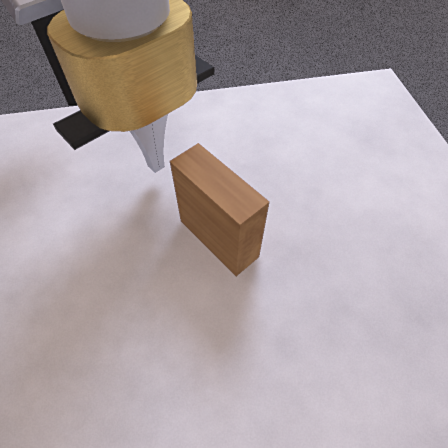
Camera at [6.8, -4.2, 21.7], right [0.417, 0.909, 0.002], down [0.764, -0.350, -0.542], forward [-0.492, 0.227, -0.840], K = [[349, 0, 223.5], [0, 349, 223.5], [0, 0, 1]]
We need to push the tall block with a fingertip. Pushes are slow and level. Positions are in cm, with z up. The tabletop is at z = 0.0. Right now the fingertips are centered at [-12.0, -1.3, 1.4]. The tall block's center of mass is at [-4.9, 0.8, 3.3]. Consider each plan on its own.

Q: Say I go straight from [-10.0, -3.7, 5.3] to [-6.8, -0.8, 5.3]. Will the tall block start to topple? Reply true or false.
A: false

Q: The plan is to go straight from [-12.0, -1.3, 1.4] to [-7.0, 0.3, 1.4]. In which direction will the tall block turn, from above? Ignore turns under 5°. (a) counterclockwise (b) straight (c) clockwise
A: b

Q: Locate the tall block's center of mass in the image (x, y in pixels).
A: [218, 213]
